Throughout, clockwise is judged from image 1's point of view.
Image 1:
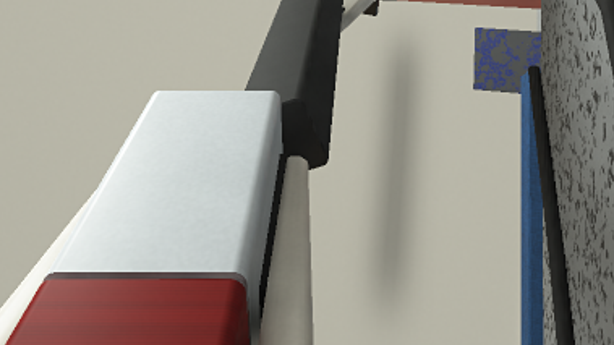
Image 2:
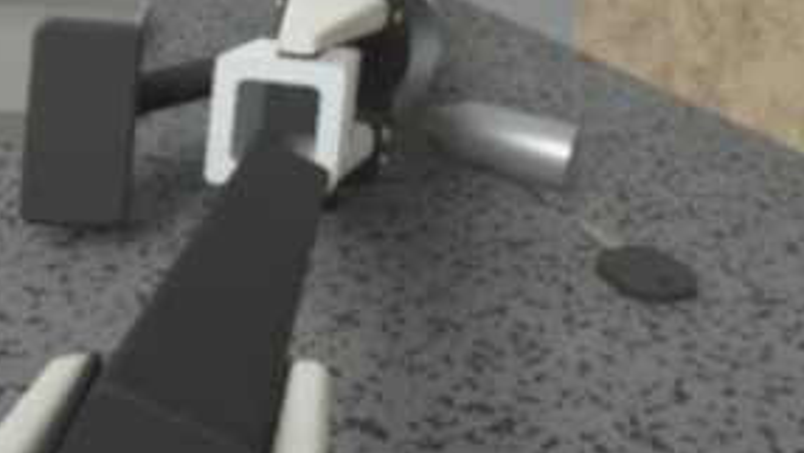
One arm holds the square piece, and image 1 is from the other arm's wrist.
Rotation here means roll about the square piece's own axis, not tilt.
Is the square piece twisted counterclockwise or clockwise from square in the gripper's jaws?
Counterclockwise
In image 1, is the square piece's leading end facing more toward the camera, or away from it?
Toward
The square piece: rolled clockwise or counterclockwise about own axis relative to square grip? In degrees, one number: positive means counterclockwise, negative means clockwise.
26
